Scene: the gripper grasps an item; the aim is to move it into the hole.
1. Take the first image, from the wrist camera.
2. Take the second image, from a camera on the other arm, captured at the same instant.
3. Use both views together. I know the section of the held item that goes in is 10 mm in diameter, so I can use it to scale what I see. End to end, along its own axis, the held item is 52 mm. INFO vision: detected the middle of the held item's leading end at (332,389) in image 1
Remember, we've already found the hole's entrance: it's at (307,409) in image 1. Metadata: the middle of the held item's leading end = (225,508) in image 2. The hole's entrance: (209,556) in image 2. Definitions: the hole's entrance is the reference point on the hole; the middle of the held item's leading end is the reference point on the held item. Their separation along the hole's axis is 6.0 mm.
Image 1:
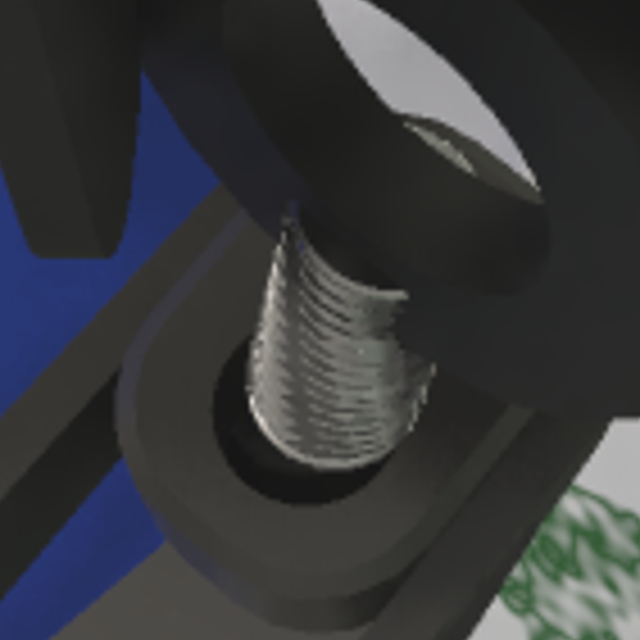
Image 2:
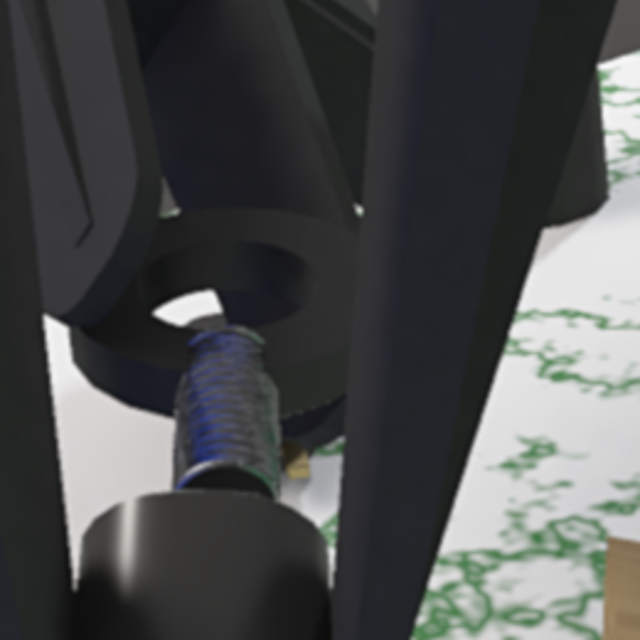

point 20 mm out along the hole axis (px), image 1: (297,333)
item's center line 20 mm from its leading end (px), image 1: (380,233)
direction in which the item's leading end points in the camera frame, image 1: [-0.13, 0.53, 0.84]
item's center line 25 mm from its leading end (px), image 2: (227,357)
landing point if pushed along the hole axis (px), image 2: (224,563)
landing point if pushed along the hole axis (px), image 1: (334,410)
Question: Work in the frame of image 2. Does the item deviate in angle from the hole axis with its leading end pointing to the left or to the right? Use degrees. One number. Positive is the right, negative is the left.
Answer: 1
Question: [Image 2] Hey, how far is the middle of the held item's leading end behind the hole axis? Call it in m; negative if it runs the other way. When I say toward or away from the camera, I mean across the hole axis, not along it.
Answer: 0.001
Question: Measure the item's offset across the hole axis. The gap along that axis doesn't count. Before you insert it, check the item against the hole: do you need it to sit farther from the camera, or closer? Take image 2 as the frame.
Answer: Closer
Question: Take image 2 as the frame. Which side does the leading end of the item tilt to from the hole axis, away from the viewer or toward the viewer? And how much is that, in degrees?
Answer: 13° toward
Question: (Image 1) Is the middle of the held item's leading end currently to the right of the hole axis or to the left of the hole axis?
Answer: right
